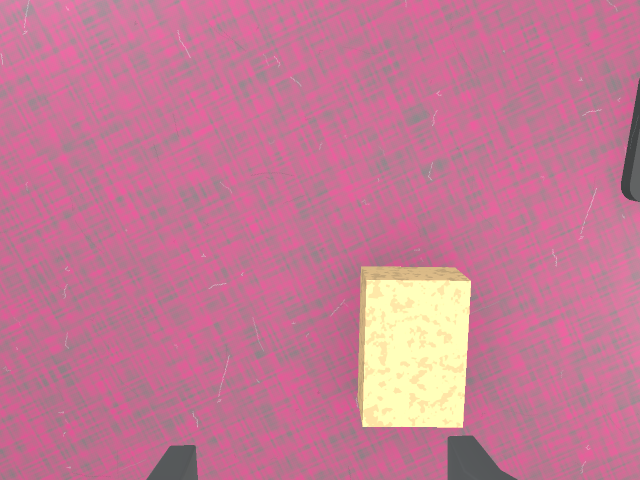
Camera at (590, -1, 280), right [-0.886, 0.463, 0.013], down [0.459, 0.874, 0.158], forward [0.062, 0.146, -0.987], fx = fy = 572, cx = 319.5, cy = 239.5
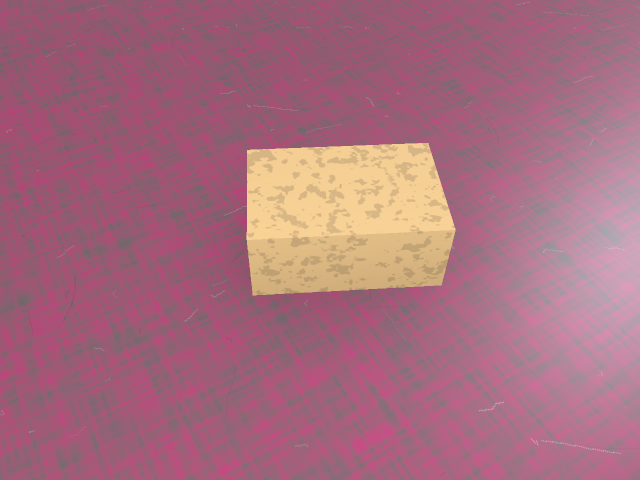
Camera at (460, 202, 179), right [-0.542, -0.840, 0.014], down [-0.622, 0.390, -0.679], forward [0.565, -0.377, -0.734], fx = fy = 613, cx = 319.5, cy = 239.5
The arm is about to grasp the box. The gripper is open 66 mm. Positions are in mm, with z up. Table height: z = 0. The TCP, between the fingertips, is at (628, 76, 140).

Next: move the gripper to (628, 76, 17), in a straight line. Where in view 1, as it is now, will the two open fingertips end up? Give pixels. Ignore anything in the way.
(249, 332) and (387, 327)

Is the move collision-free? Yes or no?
No

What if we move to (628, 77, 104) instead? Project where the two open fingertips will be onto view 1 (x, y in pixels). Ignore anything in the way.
(219, 421) and (421, 414)

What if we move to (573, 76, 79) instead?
(361, 318) and (542, 313)

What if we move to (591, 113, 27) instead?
(353, 372) and (495, 367)

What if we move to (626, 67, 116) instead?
(202, 407) and (419, 400)

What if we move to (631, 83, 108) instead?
(220, 444) and (425, 437)

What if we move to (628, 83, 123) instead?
(219, 463) and (442, 456)
